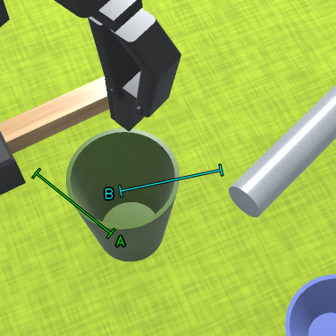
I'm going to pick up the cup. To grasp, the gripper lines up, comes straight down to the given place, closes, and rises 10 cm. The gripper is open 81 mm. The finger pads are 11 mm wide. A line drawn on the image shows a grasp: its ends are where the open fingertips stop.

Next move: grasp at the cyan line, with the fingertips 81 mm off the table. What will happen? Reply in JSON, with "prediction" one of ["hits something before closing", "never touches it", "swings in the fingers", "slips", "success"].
{"prediction": "success"}
